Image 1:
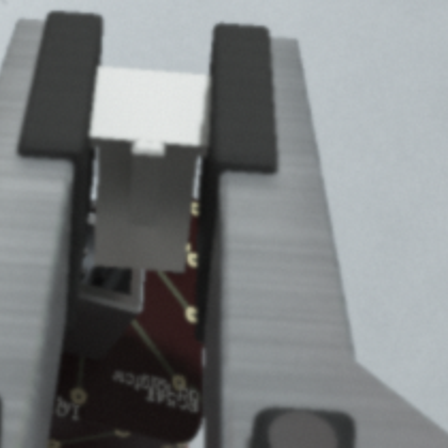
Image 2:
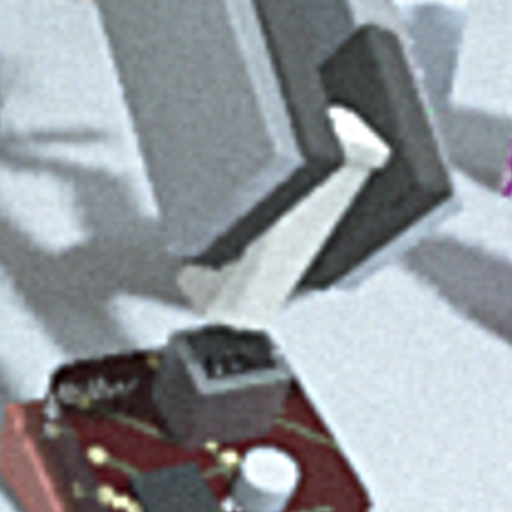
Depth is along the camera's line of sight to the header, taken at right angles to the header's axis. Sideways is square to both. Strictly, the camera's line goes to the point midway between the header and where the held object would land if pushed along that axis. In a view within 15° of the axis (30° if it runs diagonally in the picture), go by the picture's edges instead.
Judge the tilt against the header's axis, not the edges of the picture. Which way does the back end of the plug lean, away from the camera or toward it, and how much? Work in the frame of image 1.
Toward the camera, 15 degrees.
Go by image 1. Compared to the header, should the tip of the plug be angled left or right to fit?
Left.
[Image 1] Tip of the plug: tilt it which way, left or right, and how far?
16° to the left
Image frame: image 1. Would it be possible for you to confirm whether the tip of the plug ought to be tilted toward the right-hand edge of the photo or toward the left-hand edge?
It ought to be tilted toward the left-hand edge.
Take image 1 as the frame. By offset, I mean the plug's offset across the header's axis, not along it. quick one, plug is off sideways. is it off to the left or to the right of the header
to the right
